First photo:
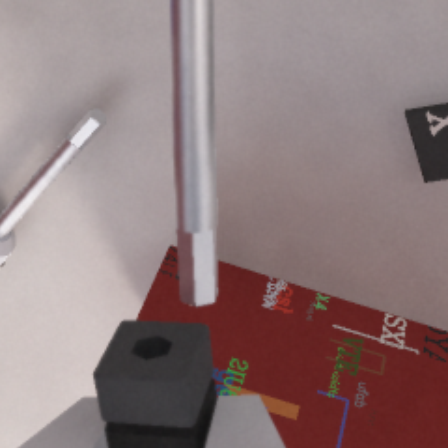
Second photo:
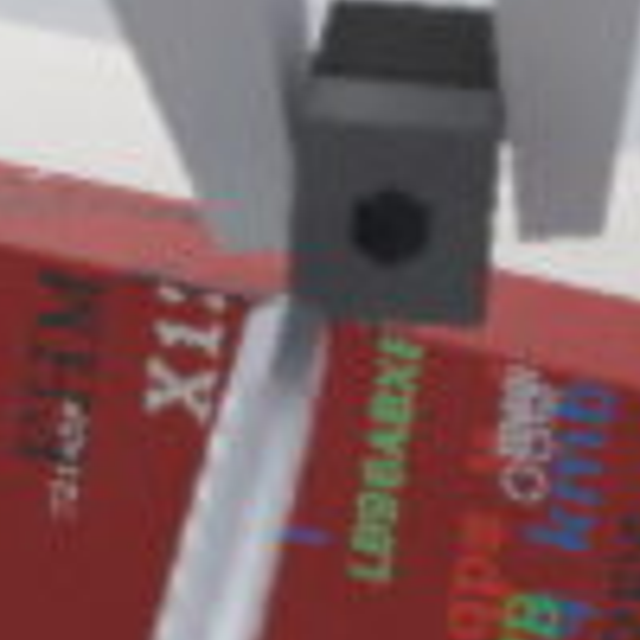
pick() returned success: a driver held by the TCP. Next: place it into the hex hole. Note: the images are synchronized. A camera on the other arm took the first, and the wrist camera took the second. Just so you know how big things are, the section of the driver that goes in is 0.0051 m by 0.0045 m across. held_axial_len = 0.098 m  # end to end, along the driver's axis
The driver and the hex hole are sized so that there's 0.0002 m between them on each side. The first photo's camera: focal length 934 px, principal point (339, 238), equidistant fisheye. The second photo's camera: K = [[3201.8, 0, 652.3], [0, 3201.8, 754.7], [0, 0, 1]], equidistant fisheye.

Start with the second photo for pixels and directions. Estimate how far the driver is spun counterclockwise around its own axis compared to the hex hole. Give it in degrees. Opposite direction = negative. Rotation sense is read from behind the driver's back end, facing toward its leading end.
3
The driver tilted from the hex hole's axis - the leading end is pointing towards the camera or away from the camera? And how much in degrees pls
towards, 6°
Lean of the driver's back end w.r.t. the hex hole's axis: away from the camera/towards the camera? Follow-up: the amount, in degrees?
away, 6°
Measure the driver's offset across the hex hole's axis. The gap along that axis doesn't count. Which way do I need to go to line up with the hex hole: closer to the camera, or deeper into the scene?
Closer to the camera.
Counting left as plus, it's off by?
4.6 mm
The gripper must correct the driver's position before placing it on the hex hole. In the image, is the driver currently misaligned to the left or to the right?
To the left
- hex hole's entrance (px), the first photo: (152, 347)
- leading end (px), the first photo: (199, 299)
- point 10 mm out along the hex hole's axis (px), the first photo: (142, 277)
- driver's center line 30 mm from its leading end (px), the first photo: (192, 63)
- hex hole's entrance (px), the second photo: (390, 227)
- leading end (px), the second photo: (290, 329)
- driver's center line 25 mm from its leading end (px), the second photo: (225, 569)
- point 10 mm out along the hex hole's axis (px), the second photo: (377, 297)
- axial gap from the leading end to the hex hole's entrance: 0.0042 m
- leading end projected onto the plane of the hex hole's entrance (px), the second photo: (297, 299)
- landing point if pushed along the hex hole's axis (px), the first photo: (202, 327)
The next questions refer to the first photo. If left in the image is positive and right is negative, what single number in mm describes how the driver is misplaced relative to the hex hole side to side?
-6.7 mm
